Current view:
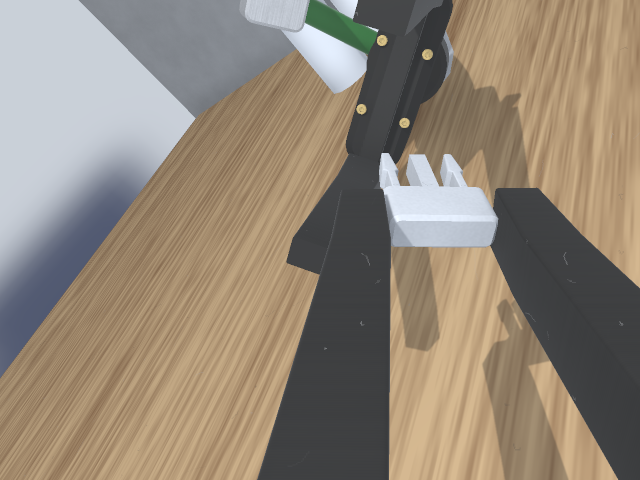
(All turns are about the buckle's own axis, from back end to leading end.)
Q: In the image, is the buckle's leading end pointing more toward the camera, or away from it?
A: Away
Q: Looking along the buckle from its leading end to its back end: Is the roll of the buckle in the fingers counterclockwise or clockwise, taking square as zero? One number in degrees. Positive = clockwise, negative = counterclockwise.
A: -5
